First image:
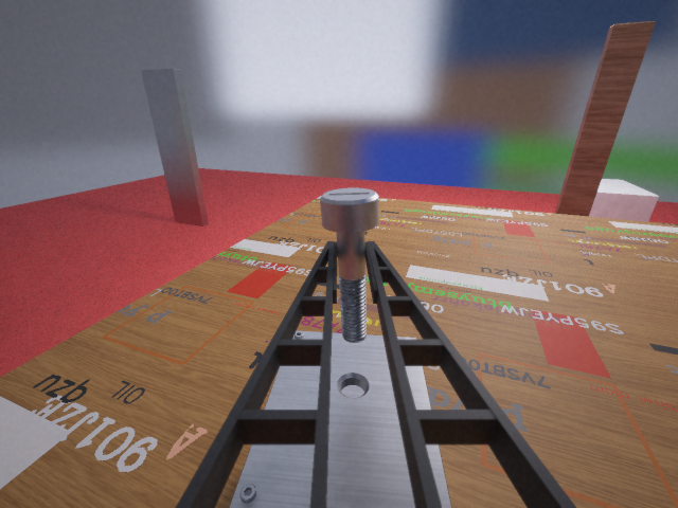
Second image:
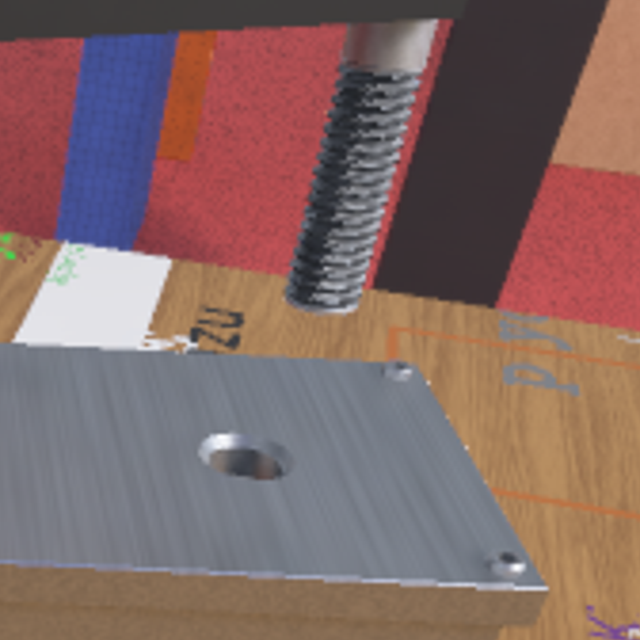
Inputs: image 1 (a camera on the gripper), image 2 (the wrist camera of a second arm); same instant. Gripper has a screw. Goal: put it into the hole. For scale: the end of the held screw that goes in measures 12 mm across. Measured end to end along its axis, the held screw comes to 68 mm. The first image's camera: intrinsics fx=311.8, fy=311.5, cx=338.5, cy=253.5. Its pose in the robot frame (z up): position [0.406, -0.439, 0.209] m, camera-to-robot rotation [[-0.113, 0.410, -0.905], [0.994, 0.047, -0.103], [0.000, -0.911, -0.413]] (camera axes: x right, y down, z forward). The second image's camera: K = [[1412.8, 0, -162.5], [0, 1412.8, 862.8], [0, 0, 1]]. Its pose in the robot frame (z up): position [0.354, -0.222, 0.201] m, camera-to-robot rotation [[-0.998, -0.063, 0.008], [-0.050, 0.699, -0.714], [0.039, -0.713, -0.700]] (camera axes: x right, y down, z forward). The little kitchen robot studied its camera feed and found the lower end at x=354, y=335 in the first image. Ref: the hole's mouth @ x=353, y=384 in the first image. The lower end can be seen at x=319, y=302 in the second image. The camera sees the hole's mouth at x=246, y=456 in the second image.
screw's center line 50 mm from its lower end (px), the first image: x=350, y=238
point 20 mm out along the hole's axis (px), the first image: x=353, y=353
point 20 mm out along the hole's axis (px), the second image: x=277, y=341
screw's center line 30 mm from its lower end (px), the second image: x=375, y=89
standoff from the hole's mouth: 26.6 mm
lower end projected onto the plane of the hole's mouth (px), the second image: x=276, y=457
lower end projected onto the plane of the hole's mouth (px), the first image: x=353, y=377

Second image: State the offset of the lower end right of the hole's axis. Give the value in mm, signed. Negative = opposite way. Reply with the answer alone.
4.8

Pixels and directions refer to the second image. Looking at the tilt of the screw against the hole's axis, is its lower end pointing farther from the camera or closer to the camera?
closer

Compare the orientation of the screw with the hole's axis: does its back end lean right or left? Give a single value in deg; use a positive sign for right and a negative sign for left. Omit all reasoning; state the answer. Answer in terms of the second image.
-1

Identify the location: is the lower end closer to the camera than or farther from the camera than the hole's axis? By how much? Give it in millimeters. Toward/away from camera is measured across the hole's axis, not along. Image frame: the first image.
farther, 5.0 mm

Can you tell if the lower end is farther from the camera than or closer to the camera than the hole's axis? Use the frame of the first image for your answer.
farther
